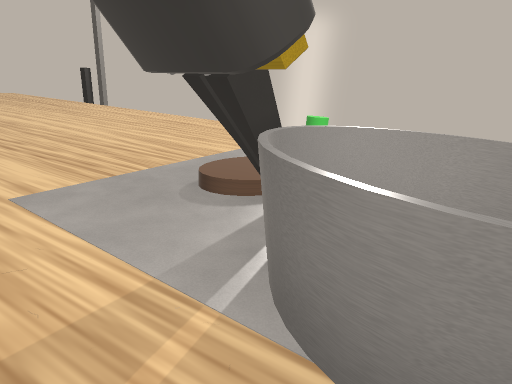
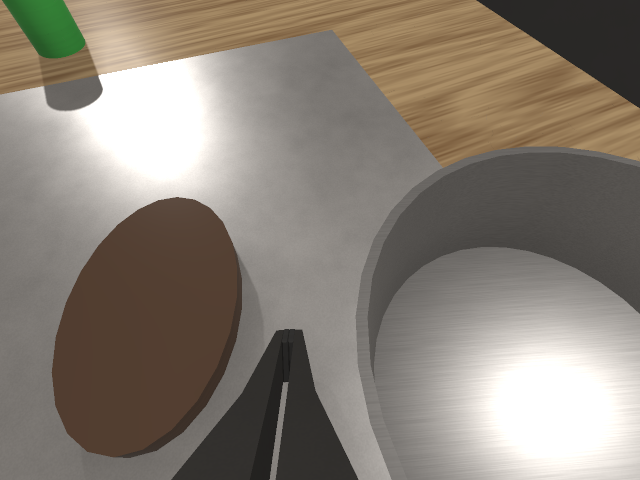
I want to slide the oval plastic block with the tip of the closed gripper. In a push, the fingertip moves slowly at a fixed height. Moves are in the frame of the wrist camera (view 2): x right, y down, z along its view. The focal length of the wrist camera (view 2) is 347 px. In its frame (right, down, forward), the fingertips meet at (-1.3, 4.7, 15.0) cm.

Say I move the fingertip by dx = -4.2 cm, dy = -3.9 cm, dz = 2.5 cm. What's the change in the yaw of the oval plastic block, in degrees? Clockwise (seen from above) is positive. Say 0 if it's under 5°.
-21

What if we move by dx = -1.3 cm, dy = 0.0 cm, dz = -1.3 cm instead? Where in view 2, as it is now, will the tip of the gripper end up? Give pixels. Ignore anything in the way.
(254, 357)

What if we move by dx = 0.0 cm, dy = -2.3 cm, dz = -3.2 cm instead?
(282, 308)

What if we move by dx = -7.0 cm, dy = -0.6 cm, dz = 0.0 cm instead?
(127, 333)
